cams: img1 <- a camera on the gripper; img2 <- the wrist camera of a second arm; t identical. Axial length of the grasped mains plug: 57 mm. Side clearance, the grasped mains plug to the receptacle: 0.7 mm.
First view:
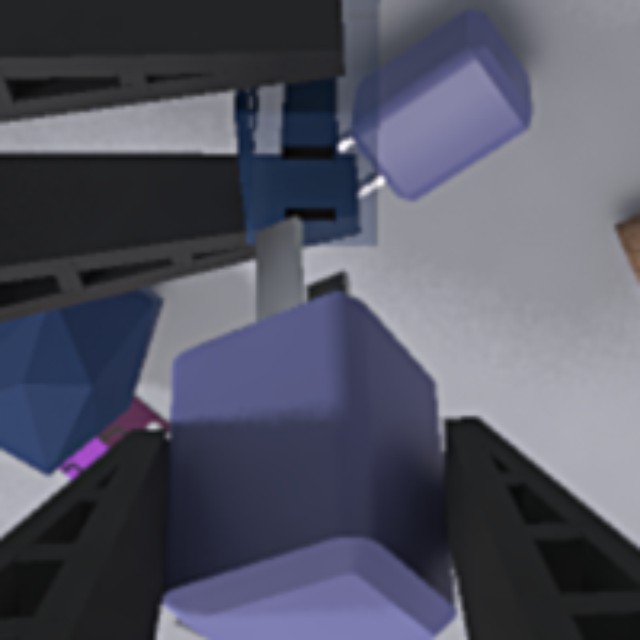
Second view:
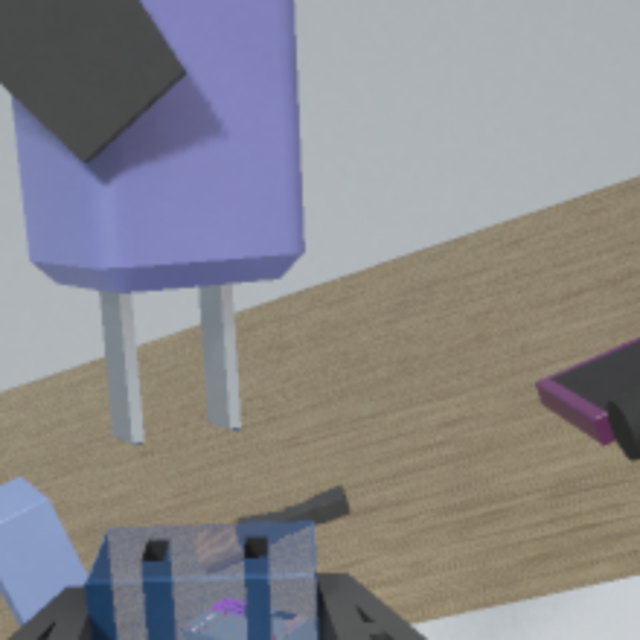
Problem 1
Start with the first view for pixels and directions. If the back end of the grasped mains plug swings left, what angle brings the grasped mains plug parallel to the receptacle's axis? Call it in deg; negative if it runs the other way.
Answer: 3

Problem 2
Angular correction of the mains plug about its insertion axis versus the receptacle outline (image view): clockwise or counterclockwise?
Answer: clockwise

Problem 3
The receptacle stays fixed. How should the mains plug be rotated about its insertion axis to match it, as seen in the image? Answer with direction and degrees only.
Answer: clockwise 29 degrees

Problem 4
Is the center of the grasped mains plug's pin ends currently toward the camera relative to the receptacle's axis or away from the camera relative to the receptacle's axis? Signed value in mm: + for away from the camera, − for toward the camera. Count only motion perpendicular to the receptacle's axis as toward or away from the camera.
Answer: -2.5

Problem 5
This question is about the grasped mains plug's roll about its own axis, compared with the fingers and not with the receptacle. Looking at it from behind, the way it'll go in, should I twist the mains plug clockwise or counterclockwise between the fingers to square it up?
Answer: clockwise

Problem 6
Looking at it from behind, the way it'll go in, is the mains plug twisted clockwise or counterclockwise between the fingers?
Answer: counterclockwise

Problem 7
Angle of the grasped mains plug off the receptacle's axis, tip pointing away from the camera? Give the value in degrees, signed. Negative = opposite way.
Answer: 1
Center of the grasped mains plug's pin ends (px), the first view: (303, 252)
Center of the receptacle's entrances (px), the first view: (309, 184)
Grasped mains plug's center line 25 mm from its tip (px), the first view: (307, 402)
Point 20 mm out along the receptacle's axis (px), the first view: (303, 293)
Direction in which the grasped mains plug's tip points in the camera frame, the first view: [-0.06, -0.83, 0.55]
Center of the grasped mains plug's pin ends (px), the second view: (177, 434)
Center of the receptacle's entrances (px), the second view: (205, 548)
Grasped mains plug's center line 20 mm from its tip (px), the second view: (164, 265)
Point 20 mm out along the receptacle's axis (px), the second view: (196, 392)
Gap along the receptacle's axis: 15.0 mm
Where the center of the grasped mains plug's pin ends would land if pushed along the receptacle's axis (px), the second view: (185, 549)
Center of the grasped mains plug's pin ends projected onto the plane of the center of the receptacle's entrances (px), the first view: (307, 172)
